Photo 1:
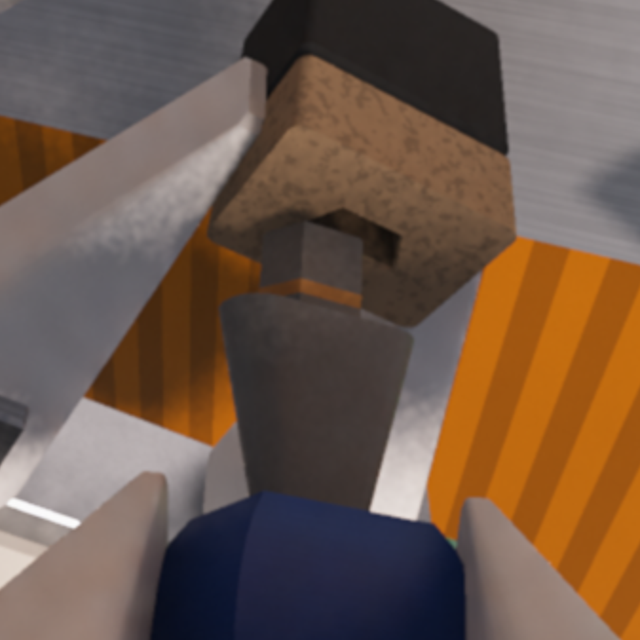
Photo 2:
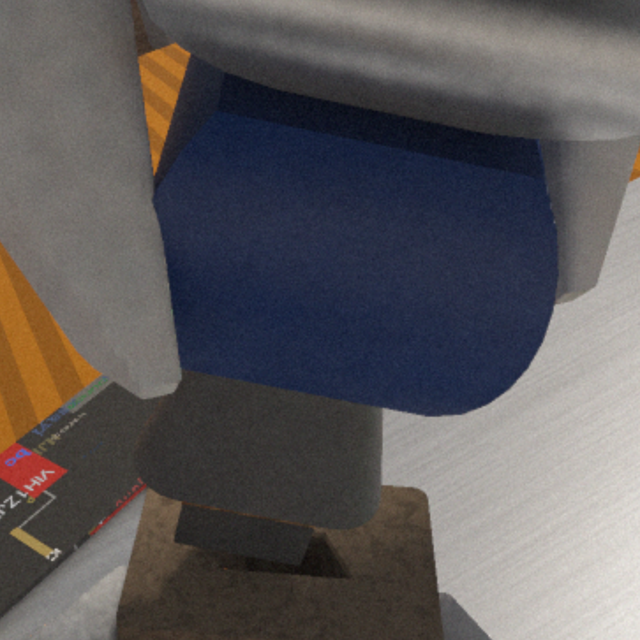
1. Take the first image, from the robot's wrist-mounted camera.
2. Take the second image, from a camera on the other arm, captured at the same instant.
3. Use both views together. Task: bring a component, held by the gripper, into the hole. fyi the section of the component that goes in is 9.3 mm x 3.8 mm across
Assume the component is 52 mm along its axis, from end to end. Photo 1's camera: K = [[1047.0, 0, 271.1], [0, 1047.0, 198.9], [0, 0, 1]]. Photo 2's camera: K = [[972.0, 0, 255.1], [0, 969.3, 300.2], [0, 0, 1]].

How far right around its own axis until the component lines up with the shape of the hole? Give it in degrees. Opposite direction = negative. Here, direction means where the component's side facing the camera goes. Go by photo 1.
0

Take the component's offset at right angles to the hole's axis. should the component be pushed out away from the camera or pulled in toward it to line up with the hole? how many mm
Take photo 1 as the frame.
pushed out away from the camera, 1.4 mm

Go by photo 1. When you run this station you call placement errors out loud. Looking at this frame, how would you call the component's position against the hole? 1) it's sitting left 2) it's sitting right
1

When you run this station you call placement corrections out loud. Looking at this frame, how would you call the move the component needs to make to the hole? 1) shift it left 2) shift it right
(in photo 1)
2

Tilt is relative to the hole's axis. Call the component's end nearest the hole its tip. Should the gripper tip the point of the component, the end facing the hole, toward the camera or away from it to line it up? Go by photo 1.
Away from it
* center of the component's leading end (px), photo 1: (322, 237)
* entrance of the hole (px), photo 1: (358, 236)
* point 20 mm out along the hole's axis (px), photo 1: (348, 434)
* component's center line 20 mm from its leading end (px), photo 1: (311, 472)
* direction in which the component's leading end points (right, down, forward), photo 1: [0.06, -0.87, 0.48]
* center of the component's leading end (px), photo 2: (239, 533)
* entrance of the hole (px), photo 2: (284, 551)
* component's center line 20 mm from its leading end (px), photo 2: (294, 354)
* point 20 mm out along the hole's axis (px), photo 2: (299, 326)
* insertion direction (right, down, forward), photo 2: [-0.03, 0.86, 0.51]
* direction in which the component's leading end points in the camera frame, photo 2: [-0.18, 0.70, 0.69]
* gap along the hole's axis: 1.8 mm
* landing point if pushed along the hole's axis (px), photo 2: (238, 550)
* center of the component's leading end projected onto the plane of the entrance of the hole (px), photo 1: (323, 222)

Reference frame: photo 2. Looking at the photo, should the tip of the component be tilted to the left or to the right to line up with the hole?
To the right.

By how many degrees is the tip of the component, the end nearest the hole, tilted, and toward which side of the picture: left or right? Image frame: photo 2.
9° to the left
